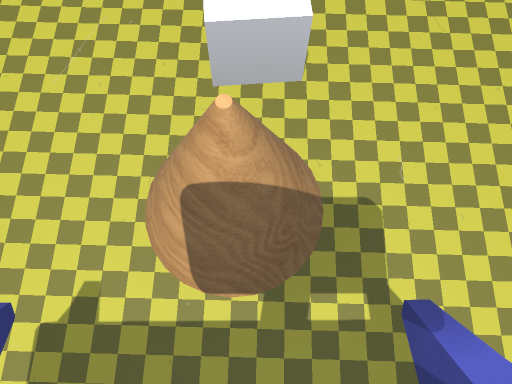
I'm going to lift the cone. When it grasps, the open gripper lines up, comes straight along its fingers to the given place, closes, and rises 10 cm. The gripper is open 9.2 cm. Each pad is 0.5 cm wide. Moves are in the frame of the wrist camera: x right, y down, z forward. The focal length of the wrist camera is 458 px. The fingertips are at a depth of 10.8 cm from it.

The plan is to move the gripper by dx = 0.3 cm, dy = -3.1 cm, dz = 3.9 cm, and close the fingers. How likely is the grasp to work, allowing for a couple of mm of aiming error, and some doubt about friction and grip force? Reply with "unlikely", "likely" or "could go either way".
could go either way
